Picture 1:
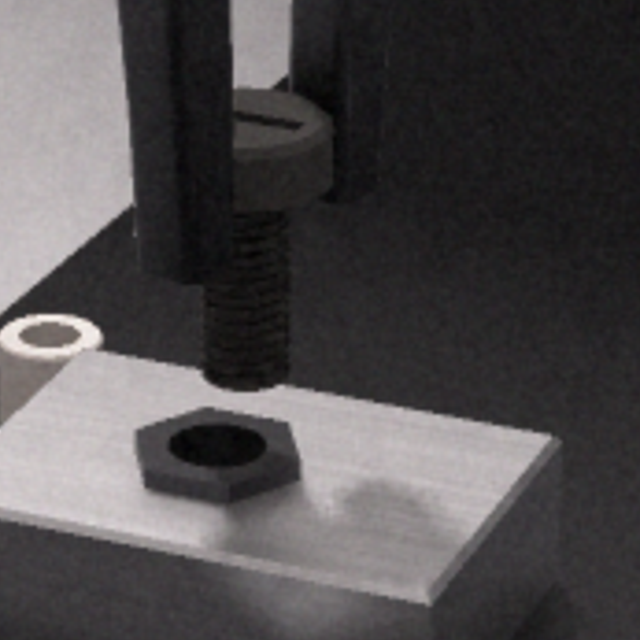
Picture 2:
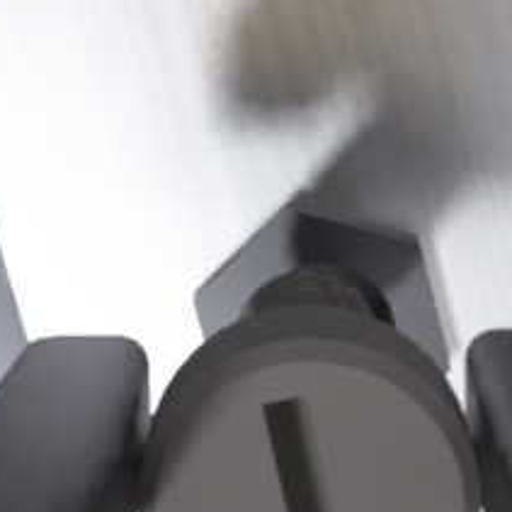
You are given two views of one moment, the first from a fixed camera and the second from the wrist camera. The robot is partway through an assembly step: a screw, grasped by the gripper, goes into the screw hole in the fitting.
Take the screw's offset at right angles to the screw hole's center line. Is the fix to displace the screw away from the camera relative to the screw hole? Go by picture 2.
Yes
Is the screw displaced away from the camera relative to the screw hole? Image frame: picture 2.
No
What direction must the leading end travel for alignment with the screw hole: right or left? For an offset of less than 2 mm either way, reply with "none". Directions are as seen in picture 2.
none
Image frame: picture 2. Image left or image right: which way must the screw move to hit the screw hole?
Image right
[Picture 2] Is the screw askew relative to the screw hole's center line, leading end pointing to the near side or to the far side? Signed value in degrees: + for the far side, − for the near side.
-1
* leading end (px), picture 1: (245, 374)
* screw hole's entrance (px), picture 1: (217, 445)
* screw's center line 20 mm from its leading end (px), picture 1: (245, 234)
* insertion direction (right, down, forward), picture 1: [-0.03, 0.91, 0.42]
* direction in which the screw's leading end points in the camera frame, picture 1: [-0.02, 0.91, 0.42]
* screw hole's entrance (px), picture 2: (322, 335)
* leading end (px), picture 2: (305, 336)
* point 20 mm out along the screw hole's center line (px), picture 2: (325, 412)
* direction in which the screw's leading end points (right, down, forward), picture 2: [0.01, -0.21, 0.98]
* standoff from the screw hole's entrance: 10.8 mm
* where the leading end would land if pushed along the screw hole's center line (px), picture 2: (305, 299)
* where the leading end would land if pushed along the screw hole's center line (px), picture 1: (244, 448)
